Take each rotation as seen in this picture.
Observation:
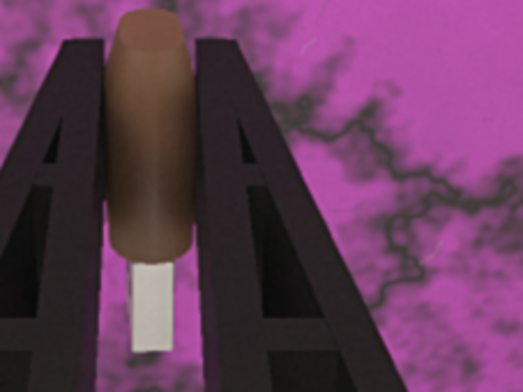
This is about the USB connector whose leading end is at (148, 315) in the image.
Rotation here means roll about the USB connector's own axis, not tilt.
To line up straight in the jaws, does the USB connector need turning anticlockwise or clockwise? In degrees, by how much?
4° clockwise
